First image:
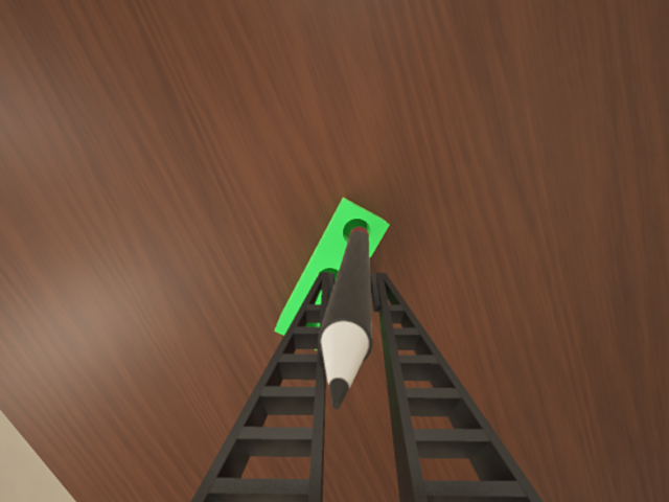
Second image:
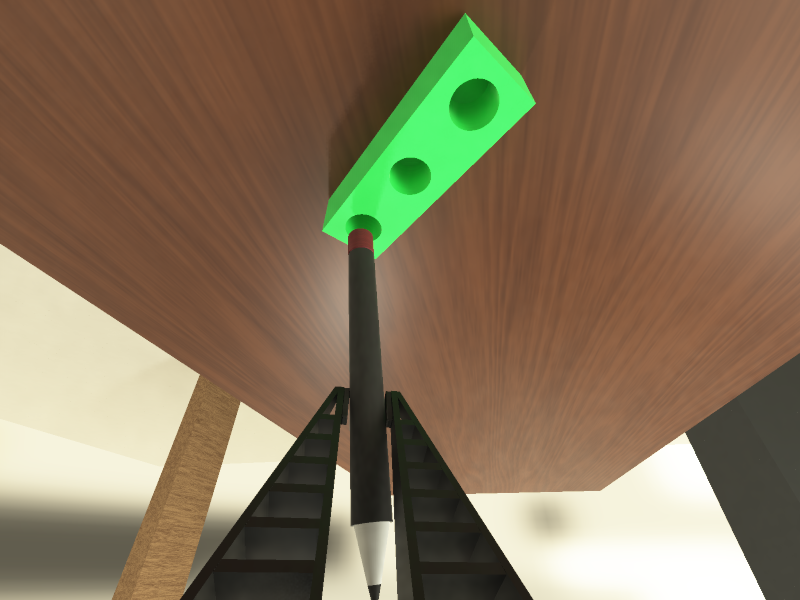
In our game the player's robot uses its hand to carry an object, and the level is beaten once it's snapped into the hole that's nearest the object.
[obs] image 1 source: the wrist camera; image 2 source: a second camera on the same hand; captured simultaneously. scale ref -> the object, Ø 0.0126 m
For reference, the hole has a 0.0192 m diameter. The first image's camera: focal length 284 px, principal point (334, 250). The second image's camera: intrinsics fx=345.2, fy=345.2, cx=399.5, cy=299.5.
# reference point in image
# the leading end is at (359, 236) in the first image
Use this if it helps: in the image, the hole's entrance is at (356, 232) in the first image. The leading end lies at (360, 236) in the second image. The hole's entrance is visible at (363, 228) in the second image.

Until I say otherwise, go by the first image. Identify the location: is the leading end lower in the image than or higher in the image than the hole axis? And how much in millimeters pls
lower, 1.0 mm

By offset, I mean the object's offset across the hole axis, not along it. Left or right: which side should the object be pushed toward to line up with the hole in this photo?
left

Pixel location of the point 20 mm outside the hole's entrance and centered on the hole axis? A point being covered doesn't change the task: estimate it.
(359, 238)

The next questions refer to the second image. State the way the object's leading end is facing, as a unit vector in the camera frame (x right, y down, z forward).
[-0.10, -0.80, 0.59]

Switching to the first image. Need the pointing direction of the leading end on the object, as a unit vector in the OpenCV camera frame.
[0.11, -0.25, 0.96]

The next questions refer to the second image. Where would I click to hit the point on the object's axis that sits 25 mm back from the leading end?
(361, 273)

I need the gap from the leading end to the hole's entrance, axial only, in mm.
7.1 mm

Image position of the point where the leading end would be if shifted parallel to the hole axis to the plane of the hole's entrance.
(361, 227)

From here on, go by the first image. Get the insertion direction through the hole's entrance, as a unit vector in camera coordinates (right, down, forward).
[0.01, -0.25, 0.97]

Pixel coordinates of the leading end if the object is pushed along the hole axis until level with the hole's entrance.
(358, 234)
